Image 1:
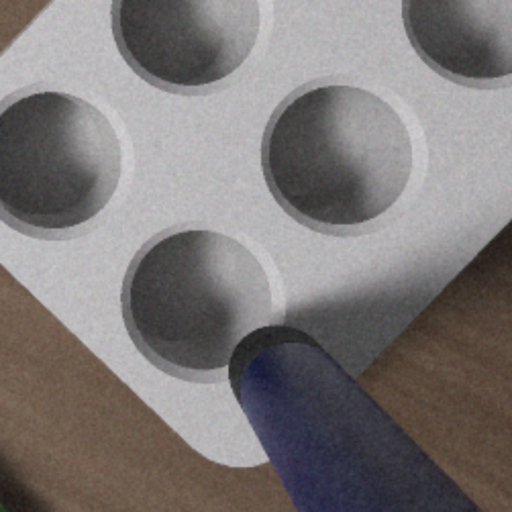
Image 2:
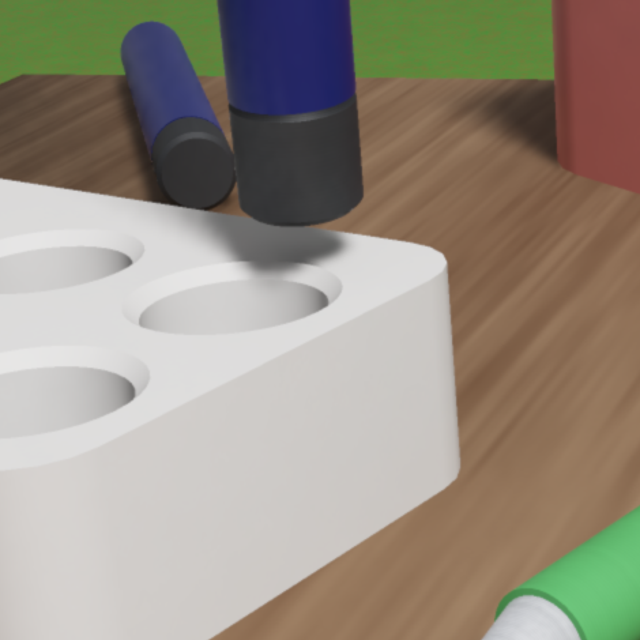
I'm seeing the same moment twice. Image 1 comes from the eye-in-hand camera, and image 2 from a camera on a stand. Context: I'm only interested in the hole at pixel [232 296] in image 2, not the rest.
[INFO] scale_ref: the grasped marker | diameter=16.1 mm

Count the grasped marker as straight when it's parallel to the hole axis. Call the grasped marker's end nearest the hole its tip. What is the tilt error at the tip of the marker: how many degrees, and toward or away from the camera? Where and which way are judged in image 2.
6° away from the camera
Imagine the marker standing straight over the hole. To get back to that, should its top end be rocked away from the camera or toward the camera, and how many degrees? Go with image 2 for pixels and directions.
Away from the camera, 6 degrees.
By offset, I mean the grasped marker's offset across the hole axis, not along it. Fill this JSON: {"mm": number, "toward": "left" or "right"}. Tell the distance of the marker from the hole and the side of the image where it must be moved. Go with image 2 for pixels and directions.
{"mm": 10, "toward": "left"}
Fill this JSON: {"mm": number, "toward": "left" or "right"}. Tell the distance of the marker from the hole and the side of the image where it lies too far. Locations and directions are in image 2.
{"mm": 10, "toward": "right"}
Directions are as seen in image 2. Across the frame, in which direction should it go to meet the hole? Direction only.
left
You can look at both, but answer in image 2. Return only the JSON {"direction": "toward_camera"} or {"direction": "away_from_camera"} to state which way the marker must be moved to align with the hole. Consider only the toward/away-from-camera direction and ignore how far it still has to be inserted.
{"direction": "toward_camera"}
